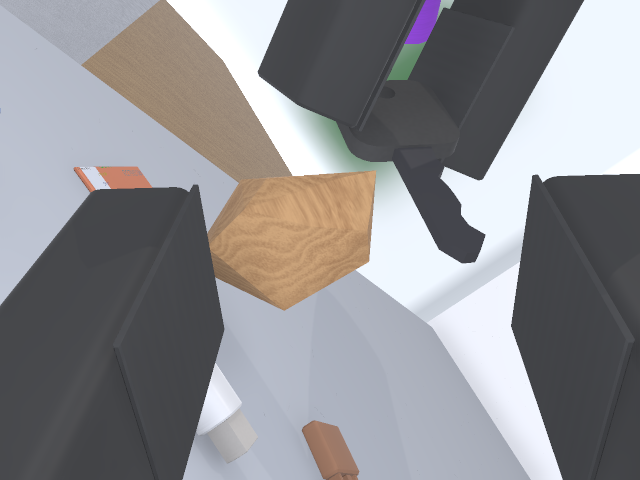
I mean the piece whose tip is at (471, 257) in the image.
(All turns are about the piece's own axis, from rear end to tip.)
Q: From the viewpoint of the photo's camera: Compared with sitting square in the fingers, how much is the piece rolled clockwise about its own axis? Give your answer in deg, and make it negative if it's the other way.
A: -26

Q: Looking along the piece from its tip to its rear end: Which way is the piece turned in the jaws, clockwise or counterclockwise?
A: counterclockwise

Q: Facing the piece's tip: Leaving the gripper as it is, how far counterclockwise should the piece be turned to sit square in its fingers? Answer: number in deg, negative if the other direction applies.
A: -26

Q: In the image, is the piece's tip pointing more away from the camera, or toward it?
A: toward

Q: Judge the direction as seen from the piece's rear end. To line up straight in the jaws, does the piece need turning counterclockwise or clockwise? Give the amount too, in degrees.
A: 26° counterclockwise
